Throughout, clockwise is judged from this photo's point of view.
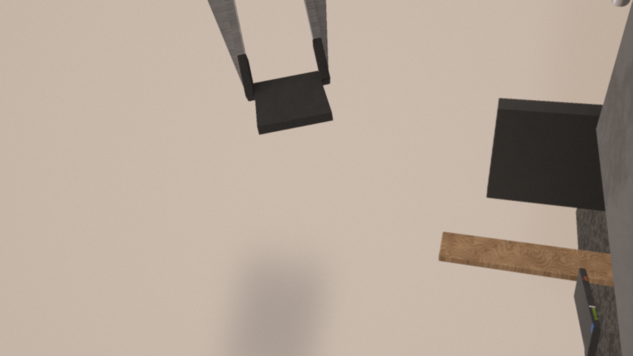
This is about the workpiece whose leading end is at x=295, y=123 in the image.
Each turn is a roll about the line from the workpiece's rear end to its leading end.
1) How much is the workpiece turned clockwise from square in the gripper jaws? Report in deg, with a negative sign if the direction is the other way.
1
